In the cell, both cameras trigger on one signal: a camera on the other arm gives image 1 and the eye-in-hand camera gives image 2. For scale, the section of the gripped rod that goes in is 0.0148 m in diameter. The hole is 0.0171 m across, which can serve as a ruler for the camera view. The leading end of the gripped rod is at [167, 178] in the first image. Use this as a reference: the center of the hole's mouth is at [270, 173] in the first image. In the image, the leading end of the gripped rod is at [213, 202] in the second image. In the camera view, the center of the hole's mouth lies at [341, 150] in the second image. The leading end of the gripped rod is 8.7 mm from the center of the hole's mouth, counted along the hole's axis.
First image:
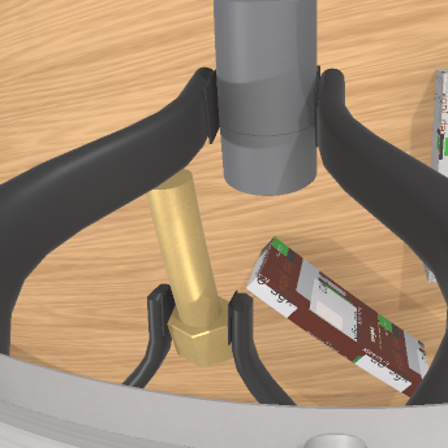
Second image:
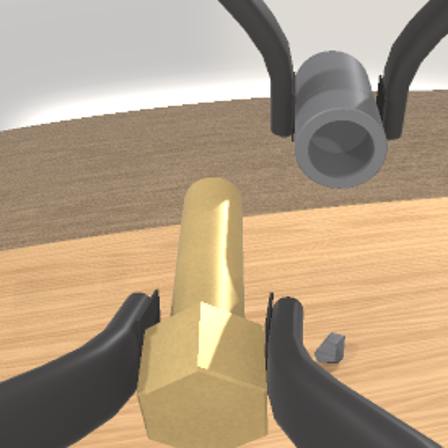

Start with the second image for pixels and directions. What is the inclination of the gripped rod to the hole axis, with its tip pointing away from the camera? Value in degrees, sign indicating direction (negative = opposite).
+1
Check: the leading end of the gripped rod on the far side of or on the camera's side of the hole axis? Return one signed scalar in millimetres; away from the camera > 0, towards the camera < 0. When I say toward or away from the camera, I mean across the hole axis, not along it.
+11.9
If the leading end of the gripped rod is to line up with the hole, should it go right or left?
Right
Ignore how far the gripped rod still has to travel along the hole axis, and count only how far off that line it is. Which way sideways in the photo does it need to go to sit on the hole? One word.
right
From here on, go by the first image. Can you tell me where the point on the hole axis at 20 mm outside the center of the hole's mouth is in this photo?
[273, 237]
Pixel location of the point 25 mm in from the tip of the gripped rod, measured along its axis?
[183, 248]
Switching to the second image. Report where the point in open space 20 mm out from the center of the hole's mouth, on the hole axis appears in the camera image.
[347, 190]
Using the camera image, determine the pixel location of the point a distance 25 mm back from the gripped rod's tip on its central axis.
[210, 261]
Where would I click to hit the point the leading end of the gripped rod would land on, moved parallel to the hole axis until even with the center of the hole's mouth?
[216, 184]
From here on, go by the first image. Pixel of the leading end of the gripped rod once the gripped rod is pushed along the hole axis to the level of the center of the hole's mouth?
[164, 151]
